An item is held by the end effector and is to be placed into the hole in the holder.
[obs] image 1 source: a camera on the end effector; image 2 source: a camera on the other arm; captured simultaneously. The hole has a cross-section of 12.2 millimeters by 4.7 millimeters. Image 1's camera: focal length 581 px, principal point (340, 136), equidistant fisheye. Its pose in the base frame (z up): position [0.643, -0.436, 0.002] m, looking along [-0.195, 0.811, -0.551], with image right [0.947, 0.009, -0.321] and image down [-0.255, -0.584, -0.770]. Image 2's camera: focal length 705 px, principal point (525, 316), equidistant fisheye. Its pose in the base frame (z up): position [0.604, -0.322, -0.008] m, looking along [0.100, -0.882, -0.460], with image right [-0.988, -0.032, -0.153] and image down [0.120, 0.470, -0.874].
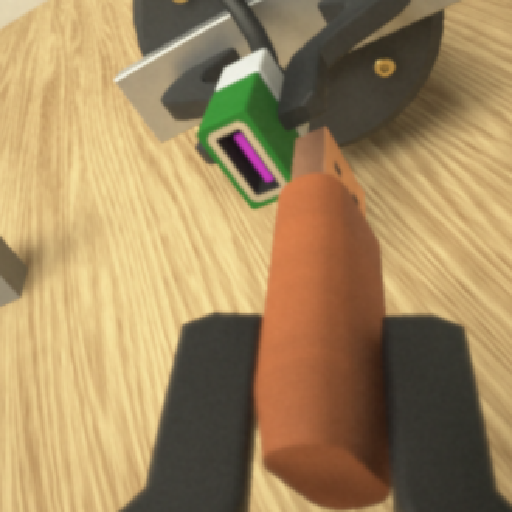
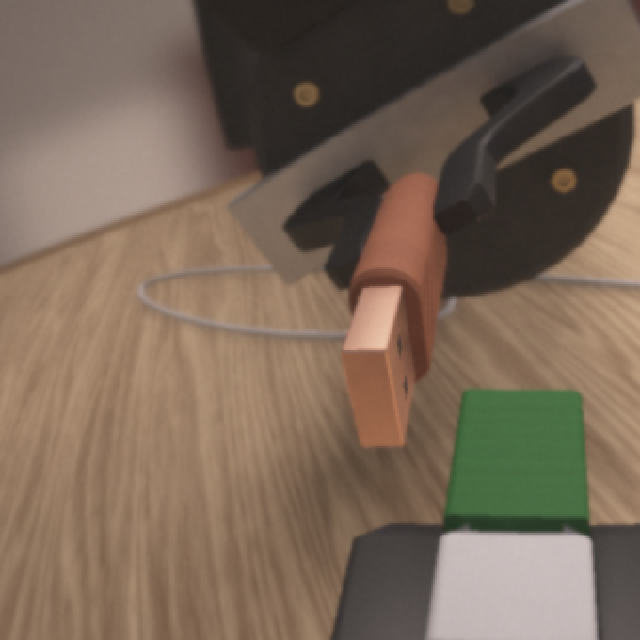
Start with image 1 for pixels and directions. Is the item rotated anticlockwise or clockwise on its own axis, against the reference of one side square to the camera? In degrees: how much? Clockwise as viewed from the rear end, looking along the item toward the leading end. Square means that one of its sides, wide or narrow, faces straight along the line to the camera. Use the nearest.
27° anticlockwise
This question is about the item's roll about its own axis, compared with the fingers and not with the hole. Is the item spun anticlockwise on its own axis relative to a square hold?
Yes
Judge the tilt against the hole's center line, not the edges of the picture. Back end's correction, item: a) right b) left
b
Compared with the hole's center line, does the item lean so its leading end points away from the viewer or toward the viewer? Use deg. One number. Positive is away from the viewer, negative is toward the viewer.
2
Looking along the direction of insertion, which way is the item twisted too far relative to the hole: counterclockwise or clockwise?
clockwise
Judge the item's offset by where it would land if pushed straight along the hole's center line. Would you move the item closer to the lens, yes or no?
No
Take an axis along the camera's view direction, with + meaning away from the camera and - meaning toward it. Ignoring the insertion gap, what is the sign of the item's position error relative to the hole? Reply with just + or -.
-
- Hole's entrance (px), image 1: (248, 163)
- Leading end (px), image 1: (331, 166)
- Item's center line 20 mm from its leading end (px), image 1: (330, 271)
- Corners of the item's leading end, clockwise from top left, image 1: (294, 138), (325, 124), (365, 193), (335, 204)
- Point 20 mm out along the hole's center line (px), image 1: (225, 254)
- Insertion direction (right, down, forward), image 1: [0.03, -0.54, 0.84]
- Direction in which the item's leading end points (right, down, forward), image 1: [-0.01, -0.51, 0.86]
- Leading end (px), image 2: (372, 402)
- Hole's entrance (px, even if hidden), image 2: (522, 469)
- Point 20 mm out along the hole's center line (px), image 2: (526, 338)
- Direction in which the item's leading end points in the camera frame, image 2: [0.03, 0.53, -0.85]
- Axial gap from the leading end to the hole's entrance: 9 mm
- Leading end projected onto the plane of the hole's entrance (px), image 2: (352, 467)
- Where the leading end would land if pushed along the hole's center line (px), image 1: (333, 130)
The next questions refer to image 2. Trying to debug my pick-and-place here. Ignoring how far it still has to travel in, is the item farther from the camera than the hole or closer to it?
Farther
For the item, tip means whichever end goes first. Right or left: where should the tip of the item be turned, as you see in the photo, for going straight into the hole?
left
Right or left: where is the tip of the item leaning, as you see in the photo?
right
